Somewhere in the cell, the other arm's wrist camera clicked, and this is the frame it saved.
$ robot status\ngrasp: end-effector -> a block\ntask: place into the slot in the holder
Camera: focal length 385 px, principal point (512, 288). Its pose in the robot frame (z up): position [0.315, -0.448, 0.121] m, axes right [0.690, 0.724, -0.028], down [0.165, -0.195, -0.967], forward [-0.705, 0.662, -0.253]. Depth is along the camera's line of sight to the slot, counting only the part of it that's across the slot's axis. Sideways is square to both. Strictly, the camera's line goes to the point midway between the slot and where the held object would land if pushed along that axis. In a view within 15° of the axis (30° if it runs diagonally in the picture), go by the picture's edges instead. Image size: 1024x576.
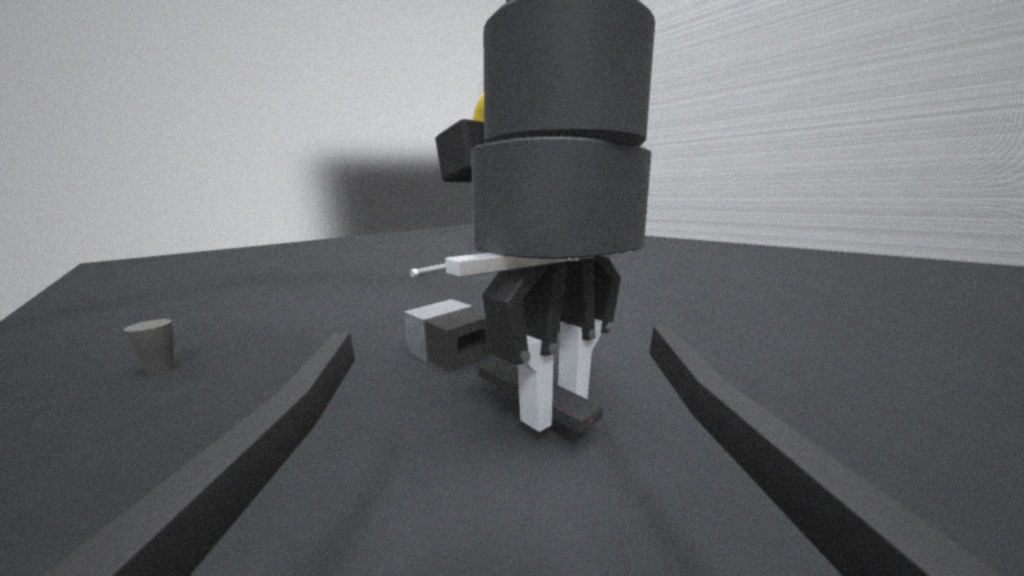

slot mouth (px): (472, 342)
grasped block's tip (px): (489, 366)
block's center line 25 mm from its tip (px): (518, 381)
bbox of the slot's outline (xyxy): [456, 327, 486, 357]
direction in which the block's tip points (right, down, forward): [-0.66, -0.17, 0.73]
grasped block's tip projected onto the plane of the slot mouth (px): (454, 350)
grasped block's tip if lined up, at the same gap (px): (507, 357)
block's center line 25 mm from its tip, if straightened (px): (519, 381)

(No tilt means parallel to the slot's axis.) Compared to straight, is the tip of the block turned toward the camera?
No

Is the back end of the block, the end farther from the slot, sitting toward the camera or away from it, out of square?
Toward the camera

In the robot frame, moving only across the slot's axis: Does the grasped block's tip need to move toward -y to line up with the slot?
no

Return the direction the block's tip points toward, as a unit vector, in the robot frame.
[-1.00, 0.04, 0.00]

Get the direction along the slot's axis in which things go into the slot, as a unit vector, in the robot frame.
[-1.00, 0.00, 0.00]

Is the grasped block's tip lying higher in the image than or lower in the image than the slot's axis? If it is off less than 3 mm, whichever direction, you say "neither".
lower

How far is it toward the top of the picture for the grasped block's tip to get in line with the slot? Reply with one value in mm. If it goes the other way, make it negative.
+9

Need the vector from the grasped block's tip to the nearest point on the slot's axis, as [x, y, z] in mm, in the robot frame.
[0.0, 14.2, 1.1]

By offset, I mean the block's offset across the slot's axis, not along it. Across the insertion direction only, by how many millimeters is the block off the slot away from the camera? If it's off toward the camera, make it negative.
-11 mm
